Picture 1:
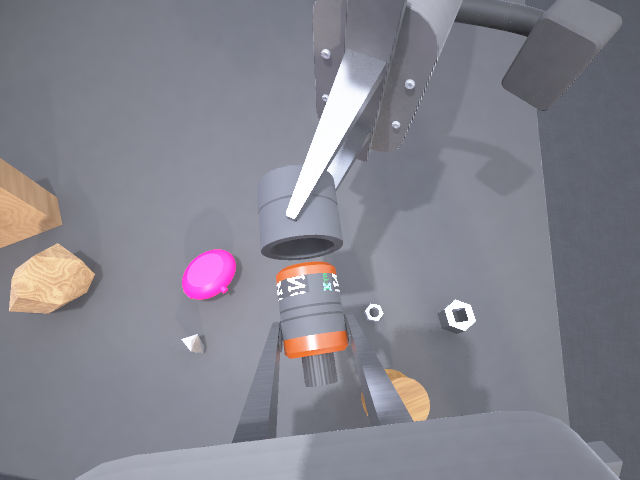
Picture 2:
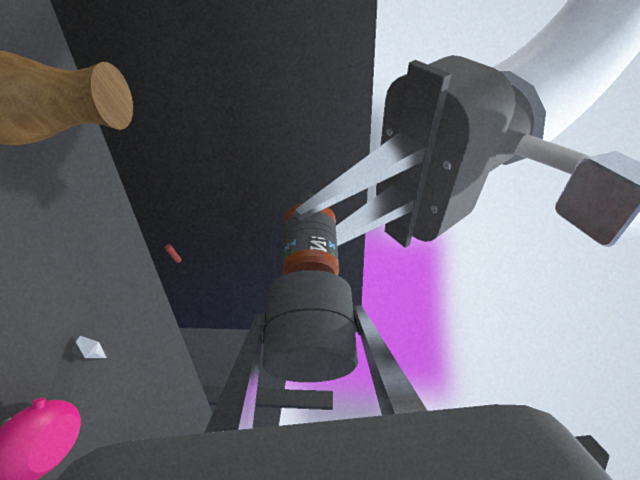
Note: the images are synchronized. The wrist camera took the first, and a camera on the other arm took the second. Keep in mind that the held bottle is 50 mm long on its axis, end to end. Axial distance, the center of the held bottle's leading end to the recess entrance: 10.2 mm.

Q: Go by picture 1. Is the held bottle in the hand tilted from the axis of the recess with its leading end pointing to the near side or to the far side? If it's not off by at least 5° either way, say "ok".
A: ok

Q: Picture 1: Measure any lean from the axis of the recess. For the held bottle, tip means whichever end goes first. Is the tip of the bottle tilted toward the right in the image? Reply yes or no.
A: no

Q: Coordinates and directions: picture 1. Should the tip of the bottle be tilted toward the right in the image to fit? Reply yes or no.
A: yes
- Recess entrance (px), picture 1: (302, 248)
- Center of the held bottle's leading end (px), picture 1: (305, 269)
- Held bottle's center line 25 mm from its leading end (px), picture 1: (313, 323)
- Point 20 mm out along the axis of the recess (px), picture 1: (306, 290)
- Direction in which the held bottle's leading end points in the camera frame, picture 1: [-0.15, -0.94, 0.31]
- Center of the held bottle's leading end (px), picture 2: (310, 275)
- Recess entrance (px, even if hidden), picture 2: (309, 293)
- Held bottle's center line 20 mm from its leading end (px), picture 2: (310, 243)
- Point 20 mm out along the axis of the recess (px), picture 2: (309, 260)
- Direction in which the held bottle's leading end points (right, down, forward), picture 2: [0.03, 0.79, -0.61]
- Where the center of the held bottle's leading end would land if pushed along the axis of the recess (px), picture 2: (311, 293)
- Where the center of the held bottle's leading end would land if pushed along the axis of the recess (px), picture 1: (303, 248)

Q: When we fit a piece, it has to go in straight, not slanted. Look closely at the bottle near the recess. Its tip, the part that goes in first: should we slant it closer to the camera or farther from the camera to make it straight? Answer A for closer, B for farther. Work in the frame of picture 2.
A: A

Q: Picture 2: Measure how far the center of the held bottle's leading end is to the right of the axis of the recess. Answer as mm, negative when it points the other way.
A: +0.6
